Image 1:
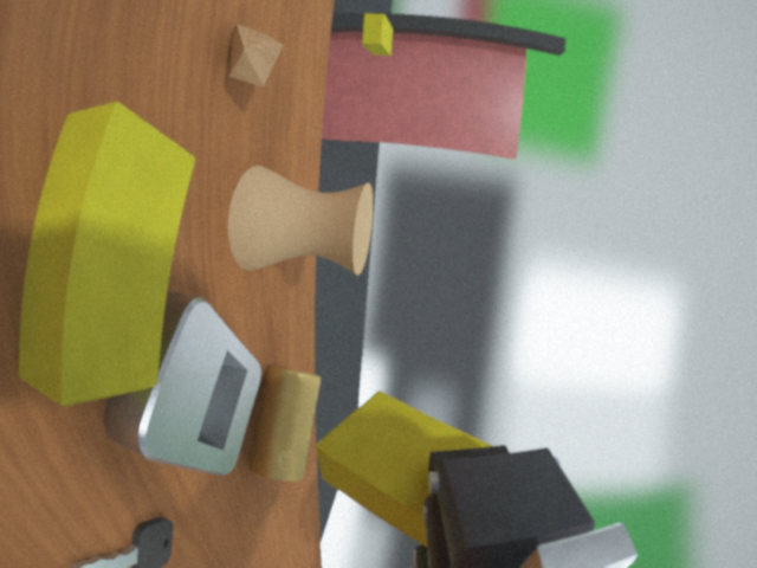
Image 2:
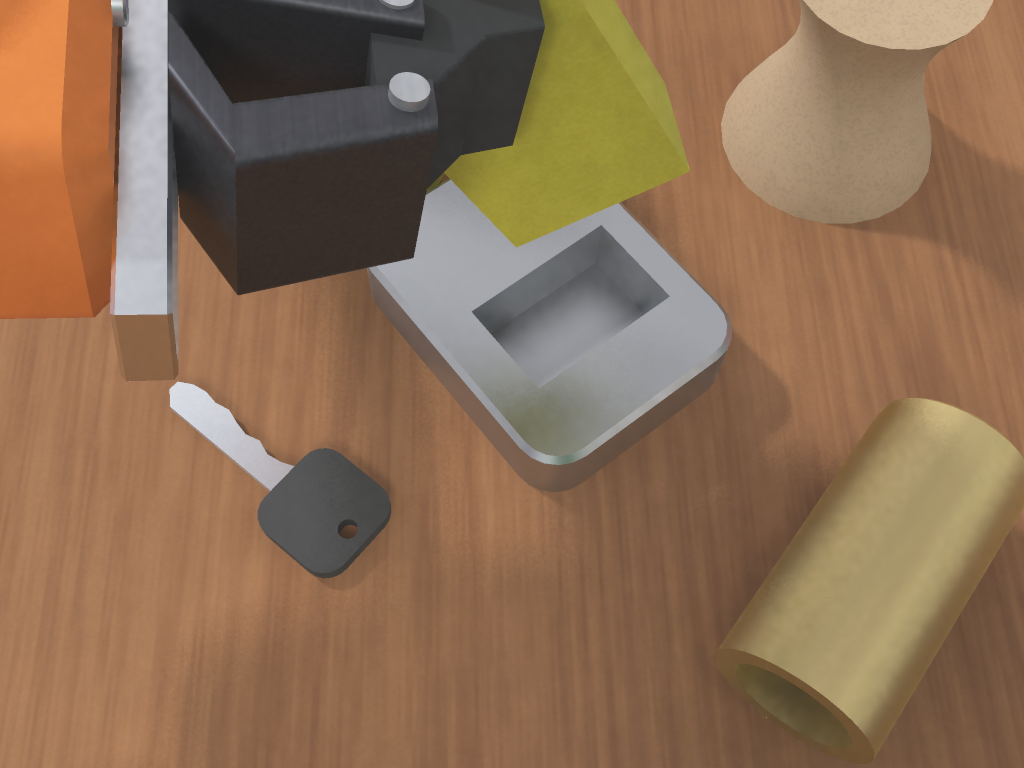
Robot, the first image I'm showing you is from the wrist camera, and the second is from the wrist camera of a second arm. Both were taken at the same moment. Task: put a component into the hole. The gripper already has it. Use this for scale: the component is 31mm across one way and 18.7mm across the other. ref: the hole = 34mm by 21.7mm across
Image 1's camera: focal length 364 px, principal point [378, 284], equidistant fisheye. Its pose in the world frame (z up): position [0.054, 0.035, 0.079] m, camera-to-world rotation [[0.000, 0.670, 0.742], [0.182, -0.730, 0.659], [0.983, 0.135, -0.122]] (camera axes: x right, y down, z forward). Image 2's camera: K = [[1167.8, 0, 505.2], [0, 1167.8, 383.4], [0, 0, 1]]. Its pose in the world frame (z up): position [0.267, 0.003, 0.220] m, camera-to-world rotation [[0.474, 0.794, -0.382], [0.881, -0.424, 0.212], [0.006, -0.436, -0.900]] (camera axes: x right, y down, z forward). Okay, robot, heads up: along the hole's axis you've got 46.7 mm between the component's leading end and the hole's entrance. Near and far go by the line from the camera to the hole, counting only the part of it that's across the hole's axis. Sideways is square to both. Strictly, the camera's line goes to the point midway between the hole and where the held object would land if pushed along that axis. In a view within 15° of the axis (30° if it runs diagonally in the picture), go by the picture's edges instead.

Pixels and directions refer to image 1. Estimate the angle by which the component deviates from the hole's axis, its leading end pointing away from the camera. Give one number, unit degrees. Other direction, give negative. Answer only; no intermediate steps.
21
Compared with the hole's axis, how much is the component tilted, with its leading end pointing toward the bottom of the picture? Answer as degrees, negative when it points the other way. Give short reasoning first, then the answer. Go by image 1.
Leading end at [349, 433]
20 mm back along its center line: [397, 463]
If it were straight, that would be at [408, 443]
The difference has a component of 20.0 px toward the bottom of the picture
At about 3.02 px/mm, that's 20.0 / 3.02 = 6.6 mm
Its tail end leans asin(6.6 / 20) = 19° that way, so its leading end points toward the top of the picture
Final answer: -19
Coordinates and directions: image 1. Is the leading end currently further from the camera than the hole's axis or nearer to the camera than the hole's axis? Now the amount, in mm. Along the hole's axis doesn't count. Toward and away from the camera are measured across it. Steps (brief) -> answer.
Image 1: leading end at [349, 433], hole at [224, 402]
Image 2: leading end at [592, 168], hole at [571, 303]
Let g be the gap along the axis, d the offset away from image 1's camera, and s the offset downward in image 1
s ≈ 0.2 mm
In image 1 it looks 42.1 mm out along the axis: 0.89 g + 0.46 d = 42.1
In image 2 it looks 1.0 mm across the axis (right is positive): 0.8 d - 0.61 s = 1.0
Solving: g = 46.6 mm, d = 1.4 mm
Final answer: further, 1.4 mm
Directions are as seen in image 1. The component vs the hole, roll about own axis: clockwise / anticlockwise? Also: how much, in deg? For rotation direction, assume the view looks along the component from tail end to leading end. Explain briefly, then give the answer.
Across its leading end, its midline runs from [318, 460] to [376, 409]
Matched to the hole, that would run from [325, 468] to [372, 398]
So it's rolled about 29° clockwise
Final answer: clockwise, 29°
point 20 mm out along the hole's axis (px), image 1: [273, 416]
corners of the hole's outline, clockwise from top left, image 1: [227, 349], [248, 370], [223, 450], [197, 441]
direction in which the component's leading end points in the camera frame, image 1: [-0.79, -0.28, 0.55]
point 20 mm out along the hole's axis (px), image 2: [577, 250]
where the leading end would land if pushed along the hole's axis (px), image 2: [575, 308]
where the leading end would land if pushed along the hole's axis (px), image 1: [226, 403]
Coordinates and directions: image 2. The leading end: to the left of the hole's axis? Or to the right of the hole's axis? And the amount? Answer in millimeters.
right, 1.0 mm
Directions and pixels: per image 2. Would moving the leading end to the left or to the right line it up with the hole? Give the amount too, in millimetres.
left, 1.0 mm
